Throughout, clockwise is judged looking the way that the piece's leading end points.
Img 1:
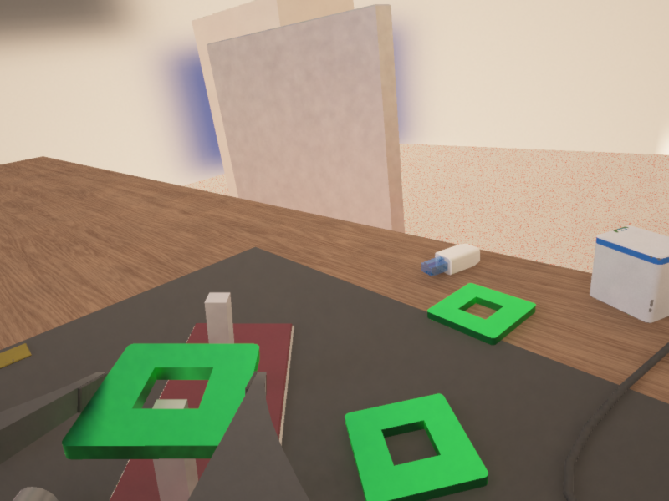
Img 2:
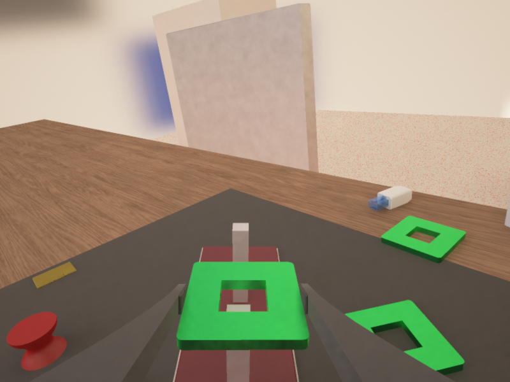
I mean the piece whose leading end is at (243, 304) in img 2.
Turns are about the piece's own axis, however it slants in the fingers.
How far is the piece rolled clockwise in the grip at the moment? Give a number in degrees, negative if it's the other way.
0
